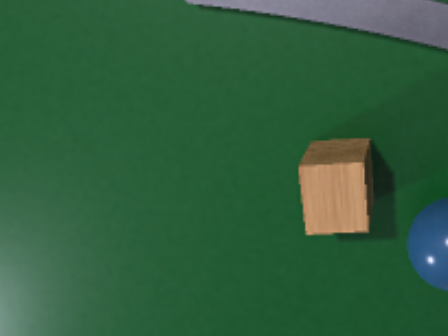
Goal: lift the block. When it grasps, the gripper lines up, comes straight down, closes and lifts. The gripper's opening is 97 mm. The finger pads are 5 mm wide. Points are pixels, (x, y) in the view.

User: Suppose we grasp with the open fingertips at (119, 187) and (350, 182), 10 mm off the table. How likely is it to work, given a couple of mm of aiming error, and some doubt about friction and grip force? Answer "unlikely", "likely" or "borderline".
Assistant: unlikely
